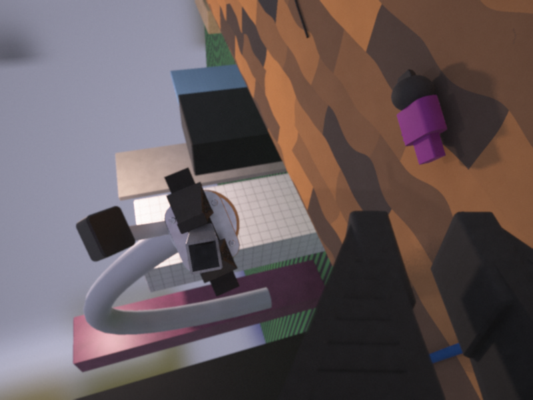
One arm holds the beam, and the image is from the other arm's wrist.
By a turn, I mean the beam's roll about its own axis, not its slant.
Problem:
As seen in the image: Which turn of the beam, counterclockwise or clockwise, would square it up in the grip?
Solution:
Counterclockwise
